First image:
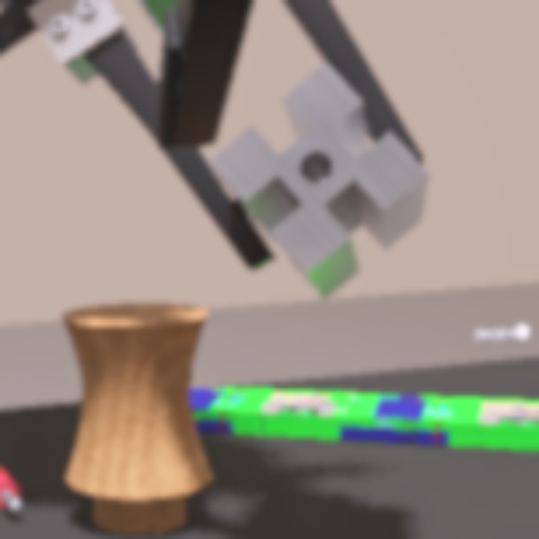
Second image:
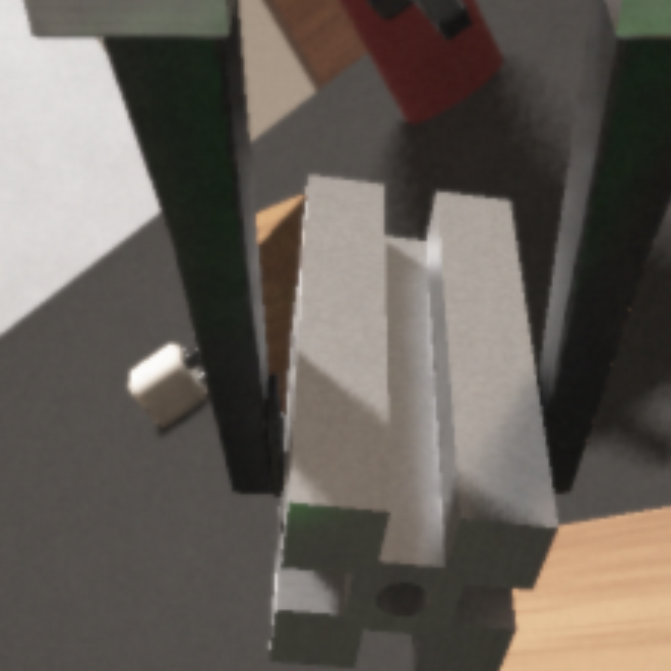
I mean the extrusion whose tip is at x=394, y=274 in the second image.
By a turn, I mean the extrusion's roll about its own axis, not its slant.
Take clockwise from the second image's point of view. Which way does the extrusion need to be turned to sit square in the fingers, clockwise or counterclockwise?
Counterclockwise

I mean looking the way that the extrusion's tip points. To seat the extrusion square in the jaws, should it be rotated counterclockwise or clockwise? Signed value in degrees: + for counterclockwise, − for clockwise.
+8

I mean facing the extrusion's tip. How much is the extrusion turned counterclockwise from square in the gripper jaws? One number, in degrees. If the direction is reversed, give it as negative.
+8

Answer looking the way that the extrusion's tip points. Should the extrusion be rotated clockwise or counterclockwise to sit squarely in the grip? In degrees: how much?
Counterclockwise, 8 deg
